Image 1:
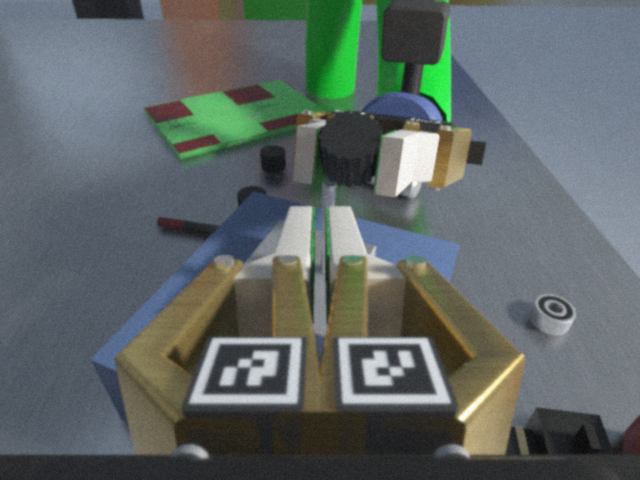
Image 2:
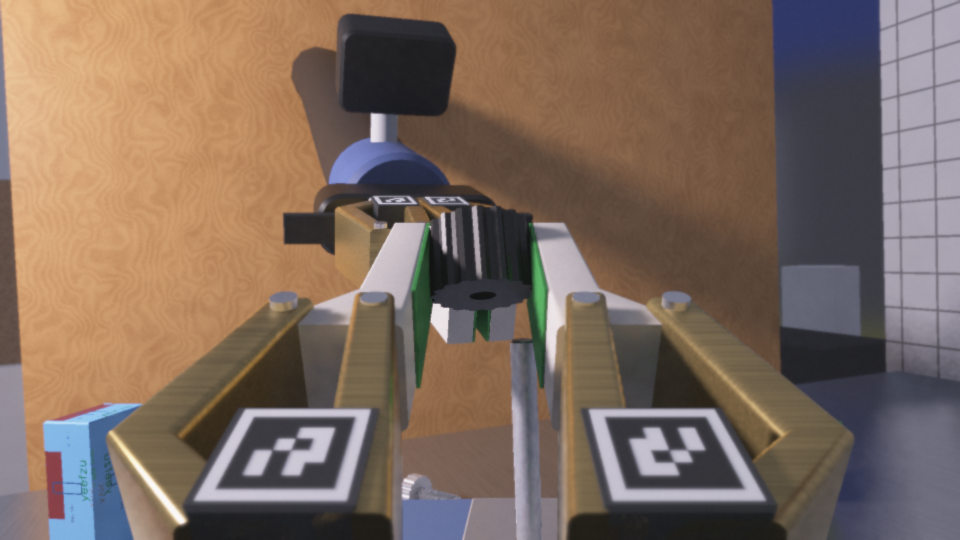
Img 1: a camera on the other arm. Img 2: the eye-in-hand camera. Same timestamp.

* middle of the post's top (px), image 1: (329, 181)
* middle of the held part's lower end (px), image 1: (351, 163)
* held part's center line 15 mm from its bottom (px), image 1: (350, 138)
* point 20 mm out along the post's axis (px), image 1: (331, 138)
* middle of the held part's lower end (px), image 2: (482, 295)
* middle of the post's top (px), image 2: (522, 339)
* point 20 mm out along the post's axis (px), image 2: (519, 251)
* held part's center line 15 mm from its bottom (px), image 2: (478, 235)
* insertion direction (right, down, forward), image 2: [0.04, 1.00, 0.03]
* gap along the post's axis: 10.3 mm
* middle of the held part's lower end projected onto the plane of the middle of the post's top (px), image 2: (484, 341)
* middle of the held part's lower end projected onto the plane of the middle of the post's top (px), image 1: (349, 185)

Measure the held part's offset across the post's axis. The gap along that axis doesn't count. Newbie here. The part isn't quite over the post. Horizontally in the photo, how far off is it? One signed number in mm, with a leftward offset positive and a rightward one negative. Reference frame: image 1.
-8.4 mm

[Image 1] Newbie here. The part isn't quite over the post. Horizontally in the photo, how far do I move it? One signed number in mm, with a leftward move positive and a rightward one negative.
+8.4 mm

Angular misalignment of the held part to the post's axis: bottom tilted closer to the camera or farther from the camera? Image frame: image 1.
farther

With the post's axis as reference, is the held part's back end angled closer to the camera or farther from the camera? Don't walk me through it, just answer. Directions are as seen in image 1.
closer

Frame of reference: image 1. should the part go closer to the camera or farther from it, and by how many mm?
farther from the camera, 2.1 mm

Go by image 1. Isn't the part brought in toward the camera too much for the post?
Yes

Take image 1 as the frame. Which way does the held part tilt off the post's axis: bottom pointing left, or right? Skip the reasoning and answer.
right

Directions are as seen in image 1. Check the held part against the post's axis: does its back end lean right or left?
left
